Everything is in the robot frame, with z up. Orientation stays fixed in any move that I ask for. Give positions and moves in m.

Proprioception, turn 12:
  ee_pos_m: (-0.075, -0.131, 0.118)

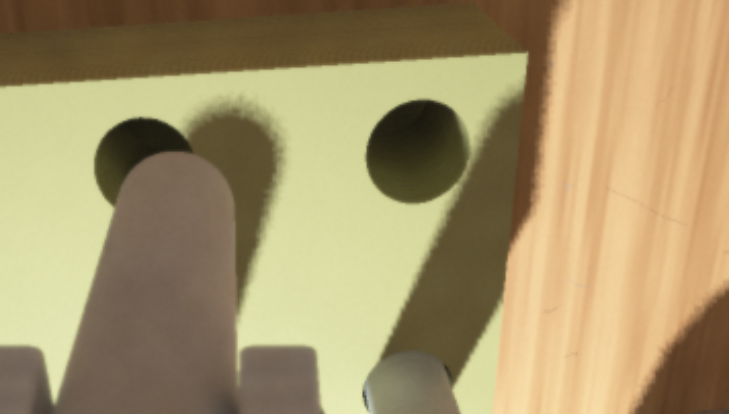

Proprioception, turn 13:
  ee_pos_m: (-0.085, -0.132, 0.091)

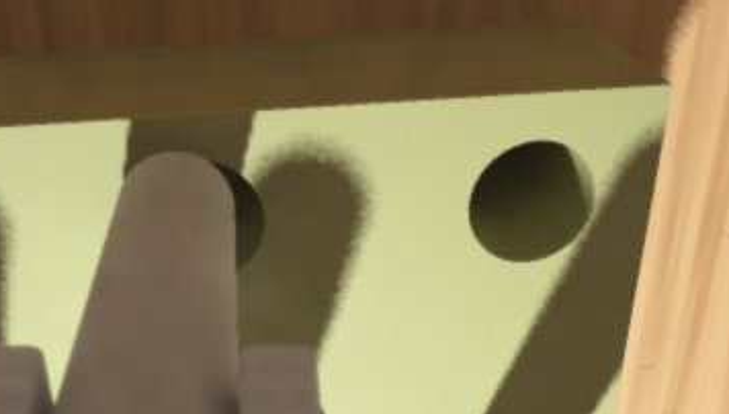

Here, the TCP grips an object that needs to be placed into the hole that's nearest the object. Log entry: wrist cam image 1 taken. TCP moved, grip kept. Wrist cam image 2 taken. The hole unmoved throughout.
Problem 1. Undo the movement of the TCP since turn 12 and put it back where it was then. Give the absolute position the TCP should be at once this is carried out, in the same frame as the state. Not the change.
(-0.075, -0.131, 0.118)
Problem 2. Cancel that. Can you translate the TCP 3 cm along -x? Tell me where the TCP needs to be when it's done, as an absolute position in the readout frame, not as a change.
(-0.115, -0.132, 0.091)
